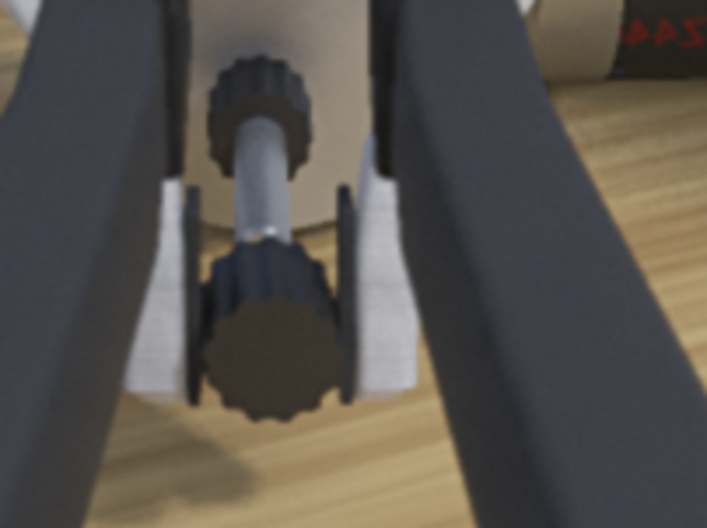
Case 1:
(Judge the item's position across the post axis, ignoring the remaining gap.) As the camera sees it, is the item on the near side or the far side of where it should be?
the near side

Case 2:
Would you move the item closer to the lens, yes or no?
No

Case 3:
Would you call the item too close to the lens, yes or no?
Yes
